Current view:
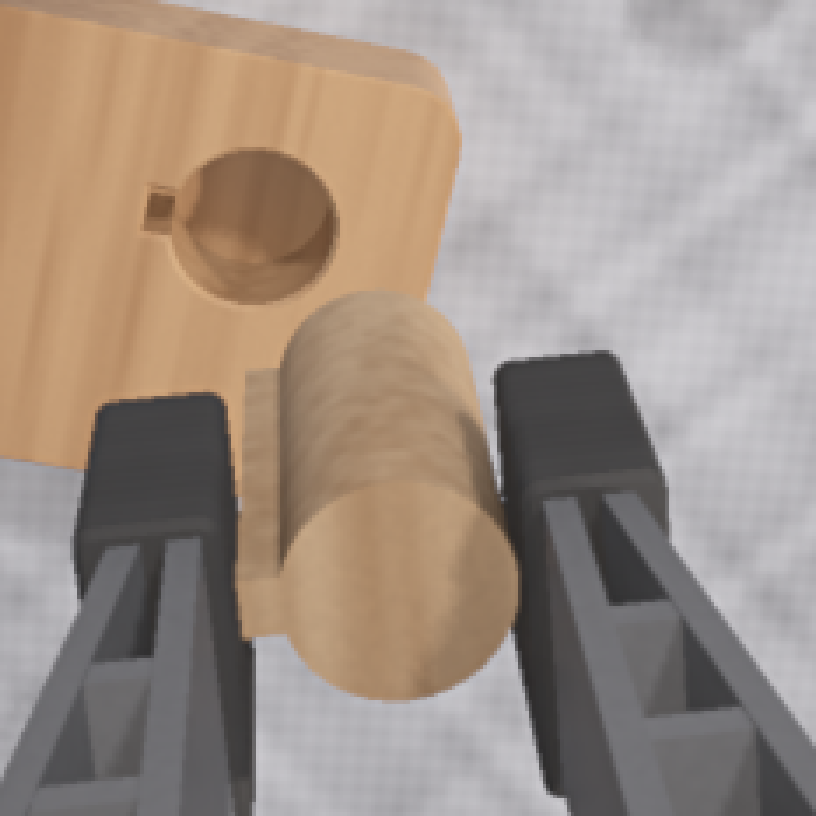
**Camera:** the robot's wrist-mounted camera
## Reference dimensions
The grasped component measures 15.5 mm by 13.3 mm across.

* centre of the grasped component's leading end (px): (375, 380)
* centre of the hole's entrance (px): (252, 230)
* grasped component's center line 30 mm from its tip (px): (397, 577)
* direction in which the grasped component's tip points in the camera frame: [-0.09, -0.26, 0.96]
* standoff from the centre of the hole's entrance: 35.1 mm
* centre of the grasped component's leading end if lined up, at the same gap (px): (248, 398)
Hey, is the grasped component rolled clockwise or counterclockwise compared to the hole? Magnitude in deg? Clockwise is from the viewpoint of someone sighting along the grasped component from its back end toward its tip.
counterclockwise, 17°
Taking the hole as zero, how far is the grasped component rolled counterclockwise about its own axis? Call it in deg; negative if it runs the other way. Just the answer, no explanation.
+17
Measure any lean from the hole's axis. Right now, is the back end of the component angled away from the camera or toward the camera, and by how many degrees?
Toward the camera, 2 degrees
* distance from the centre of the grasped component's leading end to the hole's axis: 8.8 mm
